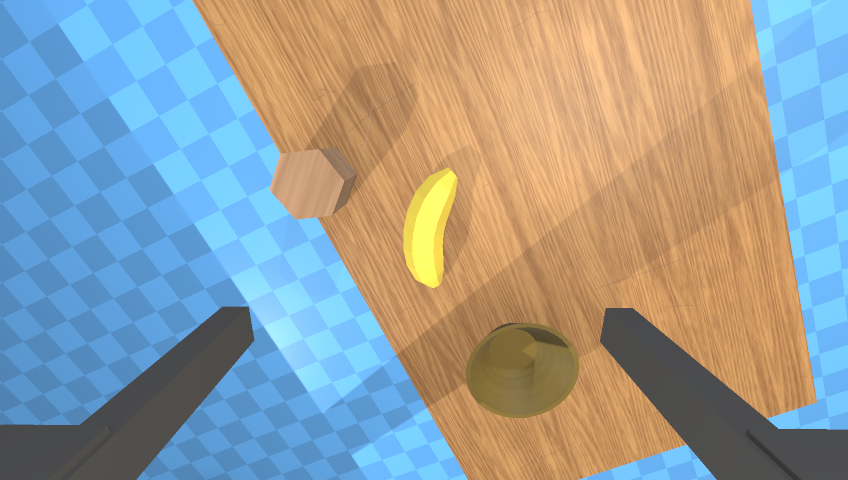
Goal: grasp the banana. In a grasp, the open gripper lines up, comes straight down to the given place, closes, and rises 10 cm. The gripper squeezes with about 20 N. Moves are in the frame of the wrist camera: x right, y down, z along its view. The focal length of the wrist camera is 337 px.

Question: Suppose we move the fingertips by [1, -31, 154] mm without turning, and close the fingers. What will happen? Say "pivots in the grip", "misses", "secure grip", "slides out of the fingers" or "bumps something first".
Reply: secure grip

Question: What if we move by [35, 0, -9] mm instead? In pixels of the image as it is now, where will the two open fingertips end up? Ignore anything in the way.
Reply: [369, 328] and [748, 329]

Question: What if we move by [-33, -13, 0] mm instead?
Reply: [142, 276] and [486, 277]

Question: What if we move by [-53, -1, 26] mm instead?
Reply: [146, 300] and [418, 301]
